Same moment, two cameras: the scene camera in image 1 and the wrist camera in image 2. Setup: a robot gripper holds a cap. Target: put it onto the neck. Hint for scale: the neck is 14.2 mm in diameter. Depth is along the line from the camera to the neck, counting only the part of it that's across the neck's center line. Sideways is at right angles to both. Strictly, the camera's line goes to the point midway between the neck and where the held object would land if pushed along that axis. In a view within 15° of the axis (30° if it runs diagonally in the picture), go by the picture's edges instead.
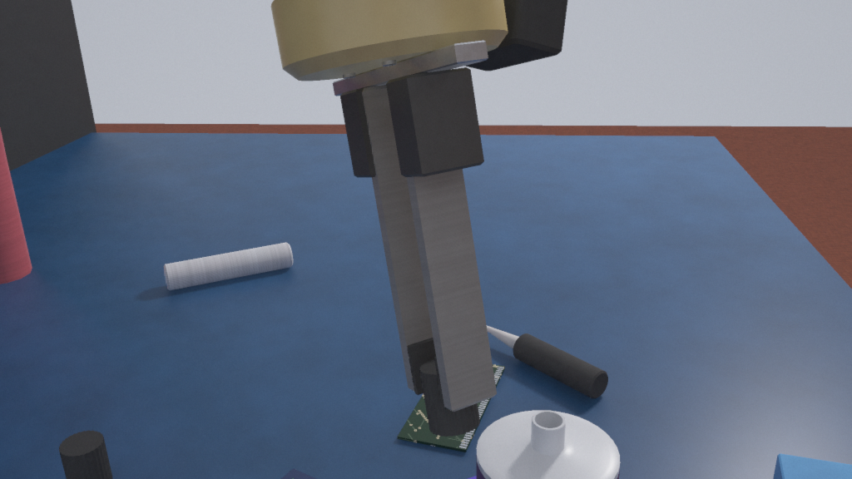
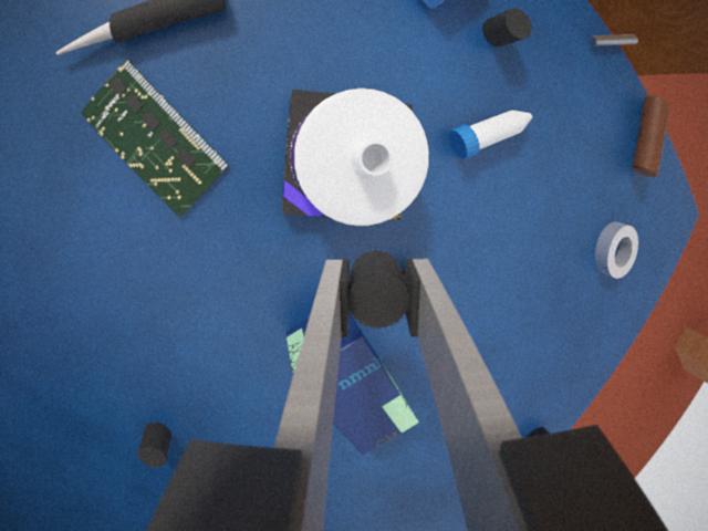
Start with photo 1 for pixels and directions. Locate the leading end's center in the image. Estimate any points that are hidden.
(454, 425)
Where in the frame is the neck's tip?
(548, 419)
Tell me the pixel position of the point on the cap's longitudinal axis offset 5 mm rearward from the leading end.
(452, 413)
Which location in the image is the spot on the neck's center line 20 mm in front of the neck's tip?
(550, 378)
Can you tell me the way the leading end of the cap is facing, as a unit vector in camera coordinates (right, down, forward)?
[0.16, 0.97, 0.16]
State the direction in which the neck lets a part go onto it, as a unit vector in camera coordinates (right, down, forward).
[0.03, 0.92, 0.38]
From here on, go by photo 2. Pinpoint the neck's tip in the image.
(375, 158)
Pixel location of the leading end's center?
(375, 274)
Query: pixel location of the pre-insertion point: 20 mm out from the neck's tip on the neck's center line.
(393, 159)
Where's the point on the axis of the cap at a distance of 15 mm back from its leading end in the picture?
(377, 289)
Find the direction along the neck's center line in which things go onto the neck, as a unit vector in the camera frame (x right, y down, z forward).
[-0.26, -0.29, 0.92]
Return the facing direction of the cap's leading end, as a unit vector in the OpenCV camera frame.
[0.00, -0.31, 0.95]
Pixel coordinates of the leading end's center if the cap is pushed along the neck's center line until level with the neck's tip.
(367, 265)
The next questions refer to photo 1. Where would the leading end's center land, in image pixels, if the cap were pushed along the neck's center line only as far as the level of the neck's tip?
(455, 449)
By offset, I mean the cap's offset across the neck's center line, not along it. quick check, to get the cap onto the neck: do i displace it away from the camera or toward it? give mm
away from the camera, 22.7 mm
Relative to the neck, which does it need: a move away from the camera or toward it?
away
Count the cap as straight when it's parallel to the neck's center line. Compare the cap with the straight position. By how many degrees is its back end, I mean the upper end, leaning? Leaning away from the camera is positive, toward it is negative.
+11.9°
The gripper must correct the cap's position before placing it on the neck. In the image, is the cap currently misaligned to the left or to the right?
To the left
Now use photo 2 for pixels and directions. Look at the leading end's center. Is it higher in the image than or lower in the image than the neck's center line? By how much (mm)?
39.1 mm lower
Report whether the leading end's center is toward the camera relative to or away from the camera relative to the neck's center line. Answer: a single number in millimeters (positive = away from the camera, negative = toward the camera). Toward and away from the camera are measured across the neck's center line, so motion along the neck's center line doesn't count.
19.8
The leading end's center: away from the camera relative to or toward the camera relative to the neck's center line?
away
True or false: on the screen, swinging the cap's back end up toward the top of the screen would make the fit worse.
False
